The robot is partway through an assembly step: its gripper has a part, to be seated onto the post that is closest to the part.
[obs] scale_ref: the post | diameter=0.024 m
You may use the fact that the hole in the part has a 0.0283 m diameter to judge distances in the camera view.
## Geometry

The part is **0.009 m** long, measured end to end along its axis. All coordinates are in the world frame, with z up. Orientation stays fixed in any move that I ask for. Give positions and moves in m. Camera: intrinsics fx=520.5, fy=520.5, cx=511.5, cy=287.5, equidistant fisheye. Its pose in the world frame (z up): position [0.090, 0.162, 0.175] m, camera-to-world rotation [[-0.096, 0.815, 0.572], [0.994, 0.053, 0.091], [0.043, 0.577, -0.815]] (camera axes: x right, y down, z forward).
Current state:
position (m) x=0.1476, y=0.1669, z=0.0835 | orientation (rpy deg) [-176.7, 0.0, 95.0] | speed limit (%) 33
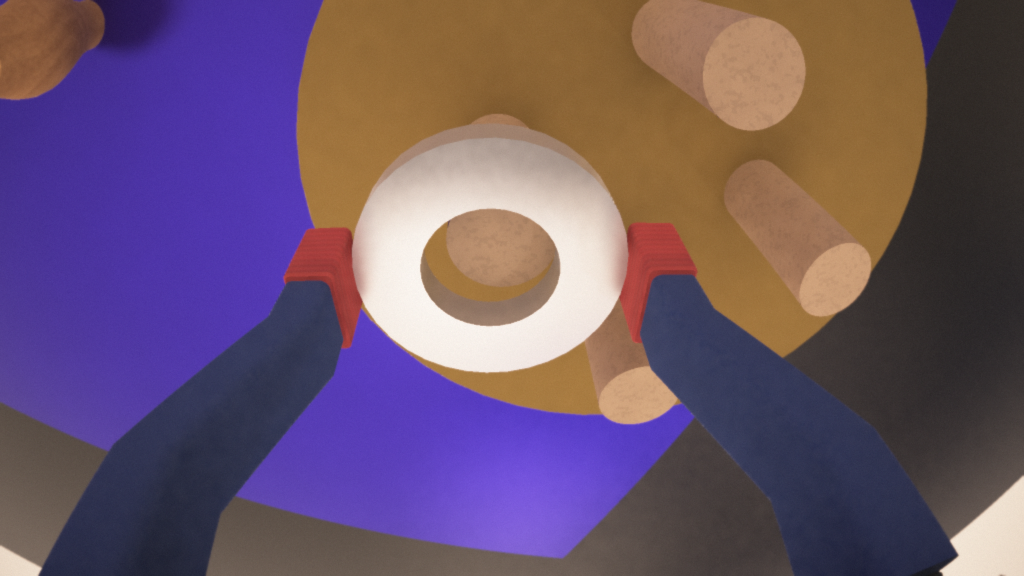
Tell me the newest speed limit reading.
33%
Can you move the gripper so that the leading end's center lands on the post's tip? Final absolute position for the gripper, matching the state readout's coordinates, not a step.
x=0.1455, y=0.1694, z=0.0834
